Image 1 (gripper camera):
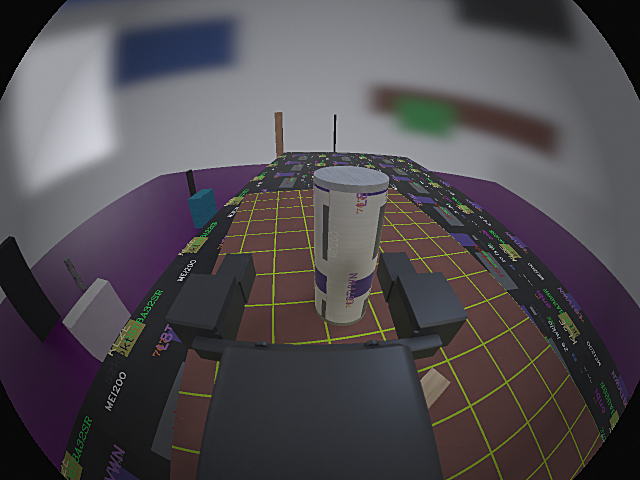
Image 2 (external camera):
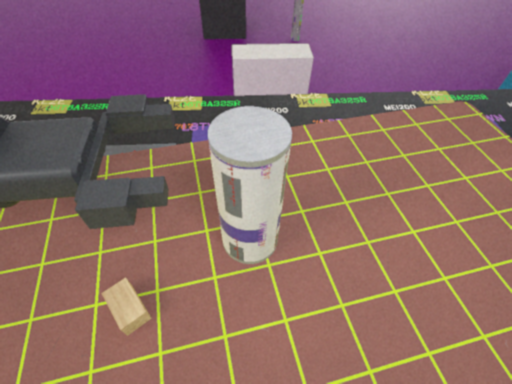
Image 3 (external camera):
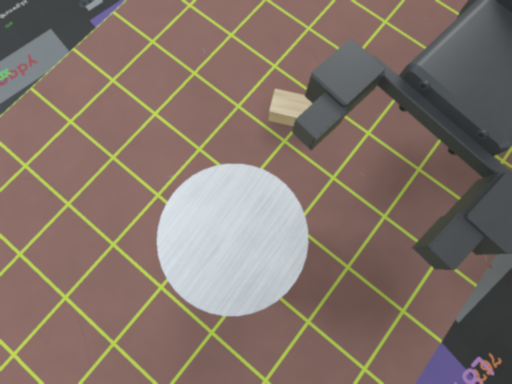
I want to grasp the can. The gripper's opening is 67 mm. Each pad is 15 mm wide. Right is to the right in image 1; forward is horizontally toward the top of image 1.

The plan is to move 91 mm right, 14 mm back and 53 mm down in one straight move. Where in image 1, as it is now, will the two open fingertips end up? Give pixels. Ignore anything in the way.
[402, 337] and [476, 323]

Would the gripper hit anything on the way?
No

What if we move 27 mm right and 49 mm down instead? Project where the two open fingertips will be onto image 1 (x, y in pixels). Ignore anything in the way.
[307, 321] and [402, 316]

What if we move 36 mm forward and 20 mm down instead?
[270, 254] and [363, 253]
